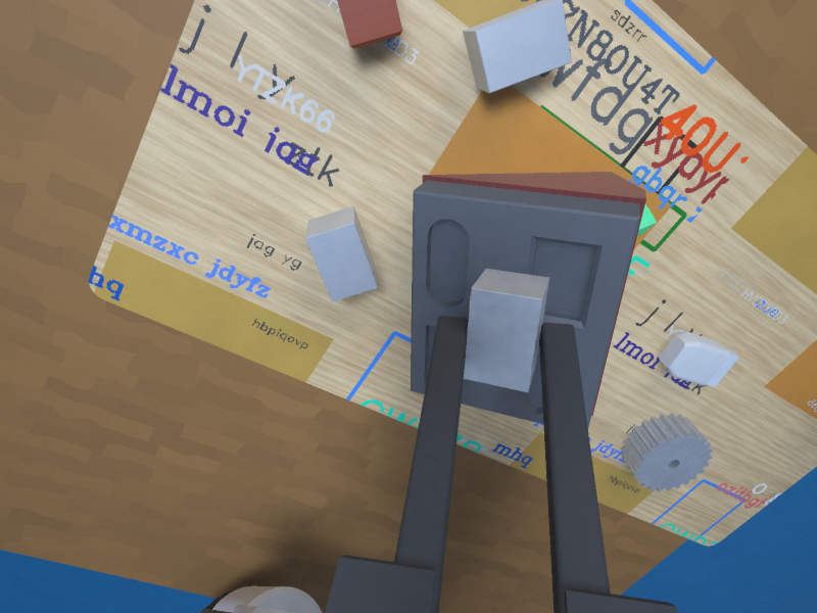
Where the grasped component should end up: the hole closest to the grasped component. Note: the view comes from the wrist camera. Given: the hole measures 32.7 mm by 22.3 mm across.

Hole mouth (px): (558, 283)
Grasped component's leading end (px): (511, 315)
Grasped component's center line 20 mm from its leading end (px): (501, 338)
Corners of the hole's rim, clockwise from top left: (536, 241), (595, 249), (580, 323), (525, 313)
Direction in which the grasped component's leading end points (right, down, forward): [0.34, -0.34, 0.88]
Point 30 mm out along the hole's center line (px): (549, 319)
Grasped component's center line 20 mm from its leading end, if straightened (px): (499, 345)
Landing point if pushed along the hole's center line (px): (528, 274)
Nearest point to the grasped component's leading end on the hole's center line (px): (547, 326)
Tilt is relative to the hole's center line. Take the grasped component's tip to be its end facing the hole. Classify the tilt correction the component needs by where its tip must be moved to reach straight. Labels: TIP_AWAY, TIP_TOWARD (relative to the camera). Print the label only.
TIP_TOWARD
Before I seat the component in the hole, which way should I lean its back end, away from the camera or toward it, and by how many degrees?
Away from the camera, by 7 degrees.
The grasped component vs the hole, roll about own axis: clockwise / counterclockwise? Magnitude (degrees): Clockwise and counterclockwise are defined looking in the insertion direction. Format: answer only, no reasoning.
Counterclockwise, 1°
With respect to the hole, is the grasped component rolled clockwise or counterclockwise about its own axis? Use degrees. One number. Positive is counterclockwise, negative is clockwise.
1
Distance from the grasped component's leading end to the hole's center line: 12.4 mm
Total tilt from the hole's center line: 7°
